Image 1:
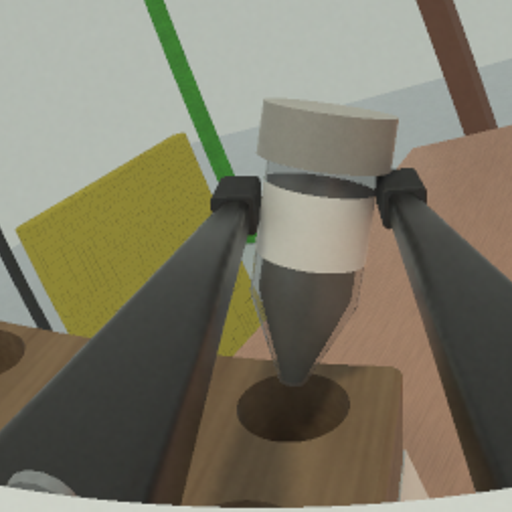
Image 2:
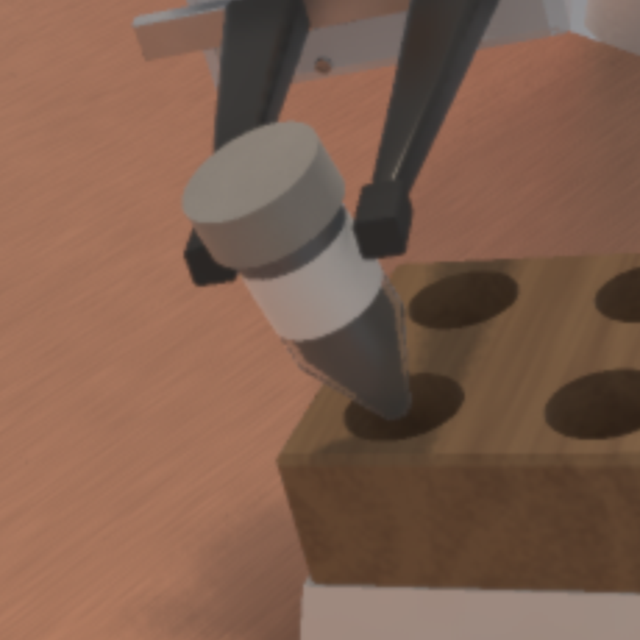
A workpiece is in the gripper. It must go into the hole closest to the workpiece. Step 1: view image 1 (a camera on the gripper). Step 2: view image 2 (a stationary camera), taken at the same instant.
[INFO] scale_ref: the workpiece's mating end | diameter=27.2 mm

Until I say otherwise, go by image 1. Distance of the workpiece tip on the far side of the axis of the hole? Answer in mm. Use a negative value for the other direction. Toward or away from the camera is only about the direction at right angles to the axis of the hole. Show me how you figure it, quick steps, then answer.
Image 1: tip at (292, 380), hole at (293, 405)
Image 2: tip at (396, 409), hole at (403, 406)
Let g be the gap along the axis, d the offset away from image 1's camera, and s the offset to the right in image 1
s ≈ 0.5 mm
In image 1 it looks 6.7 mm out along the axis: 0.77 g + 0.64 d = 6.7
In image 2 it looks -0.3 mm out along the axis: 0.87 g - 0.49 d + 0.09 s = -0.3
Solving: g = 3.3 mm, d = 6.5 mm
So: 6.5

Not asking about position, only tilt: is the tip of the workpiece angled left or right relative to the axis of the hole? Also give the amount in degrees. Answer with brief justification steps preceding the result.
Tip at (292, 380)
50 mm back along its center line: (318, 198)
If it were straight, that would be at (274, 208)
The difference has a component of 45.4 px right
At about 4.25 px/mm, that's 45.4 / 4.25 = 10.7 mm
Its tail end leans asin(10.7 / 50) = 12° that way, so its tip points left
So: 12 degrees left

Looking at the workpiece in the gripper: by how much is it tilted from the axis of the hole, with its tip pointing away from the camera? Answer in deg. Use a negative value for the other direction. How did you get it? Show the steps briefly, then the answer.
If it were straight, the workpiece would be seen about 52° from end-on
It's seen about 62° from end-on
Its tail end leans 62 - 52 = 10° away from the camera, so its tip points toward the camera
So: -10
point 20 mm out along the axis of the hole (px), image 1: (286, 343)
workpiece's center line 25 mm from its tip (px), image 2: (348, 331)
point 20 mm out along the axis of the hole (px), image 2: (383, 332)
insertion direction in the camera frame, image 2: [0.25, 0.89, 0.37]
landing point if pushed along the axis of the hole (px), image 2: (400, 421)
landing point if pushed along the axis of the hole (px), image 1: (293, 390)

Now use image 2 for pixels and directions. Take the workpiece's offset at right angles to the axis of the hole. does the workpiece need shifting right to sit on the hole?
yes

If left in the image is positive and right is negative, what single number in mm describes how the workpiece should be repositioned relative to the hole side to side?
-1.7 mm
